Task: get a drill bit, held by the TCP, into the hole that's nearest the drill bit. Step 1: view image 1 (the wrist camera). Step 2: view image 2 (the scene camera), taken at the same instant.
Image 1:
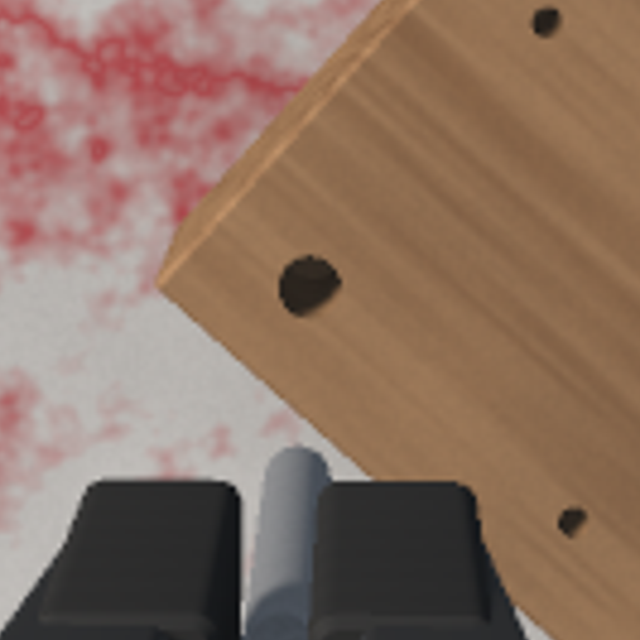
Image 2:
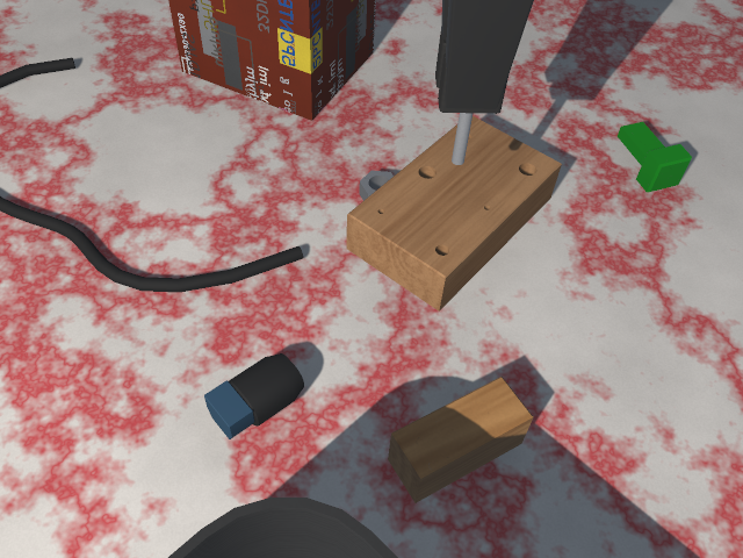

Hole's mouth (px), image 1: (309, 287)
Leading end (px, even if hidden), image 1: (297, 476)
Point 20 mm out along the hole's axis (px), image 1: (302, 354)
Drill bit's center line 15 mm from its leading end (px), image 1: (289, 569)
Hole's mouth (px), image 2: (442, 250)
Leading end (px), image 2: (457, 161)
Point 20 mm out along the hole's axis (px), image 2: (448, 215)
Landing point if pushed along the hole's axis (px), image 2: (442, 249)
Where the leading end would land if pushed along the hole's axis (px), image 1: (315, 287)
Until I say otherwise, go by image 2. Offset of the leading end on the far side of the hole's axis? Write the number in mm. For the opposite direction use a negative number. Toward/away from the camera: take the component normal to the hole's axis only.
0.5
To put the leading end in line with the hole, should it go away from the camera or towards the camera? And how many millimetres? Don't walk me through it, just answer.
0.5 mm towards
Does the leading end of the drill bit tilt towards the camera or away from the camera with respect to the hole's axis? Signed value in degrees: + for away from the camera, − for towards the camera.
0
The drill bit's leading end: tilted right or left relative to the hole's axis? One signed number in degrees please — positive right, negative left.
0
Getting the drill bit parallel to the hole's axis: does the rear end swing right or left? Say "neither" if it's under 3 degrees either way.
neither
